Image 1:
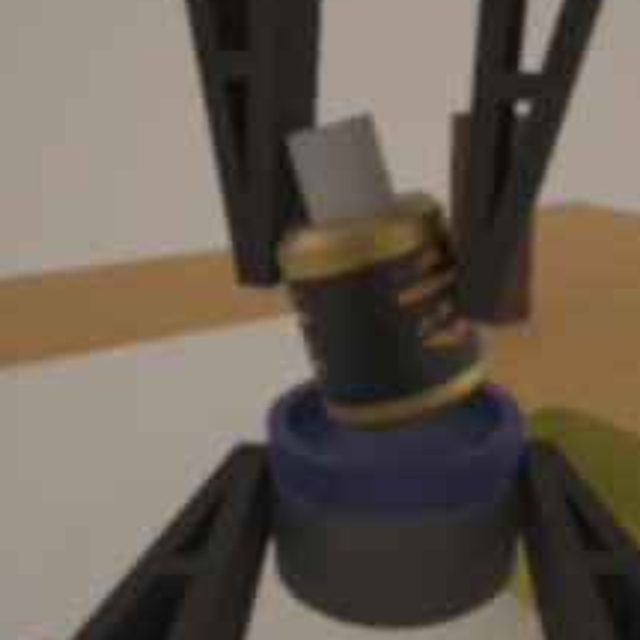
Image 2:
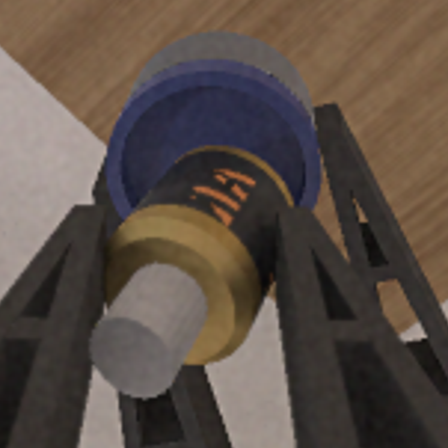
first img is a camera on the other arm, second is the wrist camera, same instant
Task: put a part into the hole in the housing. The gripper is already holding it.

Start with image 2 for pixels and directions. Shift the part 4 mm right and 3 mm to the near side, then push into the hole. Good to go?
Not yet. That move goes the wrong way. Swing the part's tail end 16 degrees right and 3 degrees to the near side, pivoting on its leading end. Move the part 4 mm left and 3 mm to the near side. Then push it straight in.
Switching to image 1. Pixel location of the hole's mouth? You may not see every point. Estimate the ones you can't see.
[394, 410]
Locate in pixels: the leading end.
[410, 397]
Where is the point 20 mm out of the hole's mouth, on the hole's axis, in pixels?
[393, 280]
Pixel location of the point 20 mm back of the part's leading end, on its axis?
[370, 264]
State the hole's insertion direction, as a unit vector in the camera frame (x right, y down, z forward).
[0.01, 0.97, 0.25]
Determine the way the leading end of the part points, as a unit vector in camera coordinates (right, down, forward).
[0.28, 0.94, 0.19]
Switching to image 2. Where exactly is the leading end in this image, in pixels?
[231, 204]
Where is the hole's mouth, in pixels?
[212, 173]
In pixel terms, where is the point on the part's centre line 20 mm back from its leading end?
[188, 270]
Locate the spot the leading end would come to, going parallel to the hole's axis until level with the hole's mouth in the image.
[232, 192]
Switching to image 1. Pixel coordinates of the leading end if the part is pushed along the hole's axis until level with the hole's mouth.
[410, 423]
